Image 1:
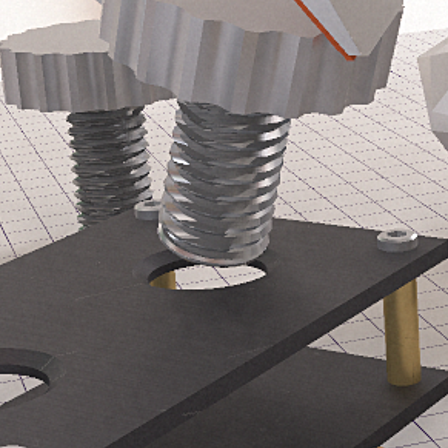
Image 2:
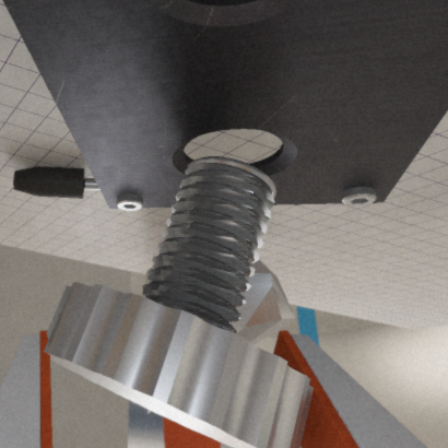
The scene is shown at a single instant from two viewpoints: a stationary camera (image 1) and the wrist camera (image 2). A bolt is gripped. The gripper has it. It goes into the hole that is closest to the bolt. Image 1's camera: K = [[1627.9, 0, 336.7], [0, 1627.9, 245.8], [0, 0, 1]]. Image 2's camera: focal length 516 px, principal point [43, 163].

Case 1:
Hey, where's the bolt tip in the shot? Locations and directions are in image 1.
[211, 239]
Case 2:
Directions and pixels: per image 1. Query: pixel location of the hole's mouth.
[206, 264]
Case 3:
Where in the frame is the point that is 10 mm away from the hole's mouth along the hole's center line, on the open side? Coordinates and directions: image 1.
[200, 196]
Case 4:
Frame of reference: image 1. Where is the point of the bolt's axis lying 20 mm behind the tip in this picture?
[234, 113]
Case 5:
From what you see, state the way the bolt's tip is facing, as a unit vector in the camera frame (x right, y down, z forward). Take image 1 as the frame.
[-0.19, 0.85, 0.50]
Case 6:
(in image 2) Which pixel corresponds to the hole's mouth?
[232, 158]
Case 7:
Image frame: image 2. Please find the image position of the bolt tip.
[231, 178]
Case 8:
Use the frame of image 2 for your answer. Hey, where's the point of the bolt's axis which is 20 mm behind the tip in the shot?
[196, 282]
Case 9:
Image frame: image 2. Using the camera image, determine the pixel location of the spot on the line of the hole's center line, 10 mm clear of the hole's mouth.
[236, 211]
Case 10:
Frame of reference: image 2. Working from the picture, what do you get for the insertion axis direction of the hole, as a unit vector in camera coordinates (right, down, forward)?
[0.09, -0.90, 0.43]
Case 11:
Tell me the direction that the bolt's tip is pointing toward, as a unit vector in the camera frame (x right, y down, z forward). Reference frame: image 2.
[0.41, -0.84, 0.36]
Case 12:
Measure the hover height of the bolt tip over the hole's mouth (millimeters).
3.4
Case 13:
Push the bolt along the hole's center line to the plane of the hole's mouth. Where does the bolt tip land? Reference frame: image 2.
[229, 161]
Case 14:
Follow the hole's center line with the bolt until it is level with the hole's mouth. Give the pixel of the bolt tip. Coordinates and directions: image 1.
[213, 262]
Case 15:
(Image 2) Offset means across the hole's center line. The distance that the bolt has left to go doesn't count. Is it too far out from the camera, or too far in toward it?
Too far out from the camera, 1.1 mm.
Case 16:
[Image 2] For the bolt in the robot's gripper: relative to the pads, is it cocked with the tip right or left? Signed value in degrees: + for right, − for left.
24.2
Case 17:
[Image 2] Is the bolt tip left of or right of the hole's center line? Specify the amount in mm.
0.5 mm left
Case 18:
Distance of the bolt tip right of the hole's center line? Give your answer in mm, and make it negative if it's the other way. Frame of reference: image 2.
-0.5
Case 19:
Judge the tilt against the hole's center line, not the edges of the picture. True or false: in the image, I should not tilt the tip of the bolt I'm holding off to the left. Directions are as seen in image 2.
False
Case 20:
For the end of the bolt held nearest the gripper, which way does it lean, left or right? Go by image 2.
left
